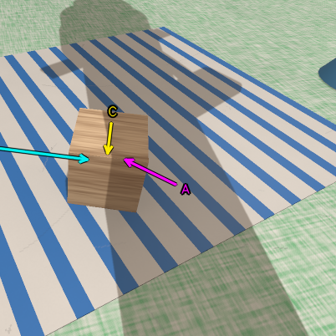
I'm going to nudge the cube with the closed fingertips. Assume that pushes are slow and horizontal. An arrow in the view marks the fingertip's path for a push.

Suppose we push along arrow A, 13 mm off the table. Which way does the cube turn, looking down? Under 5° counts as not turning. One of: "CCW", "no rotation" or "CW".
CCW

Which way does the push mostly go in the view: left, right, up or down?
left

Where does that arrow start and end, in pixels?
From [175, 184] to [125, 159]
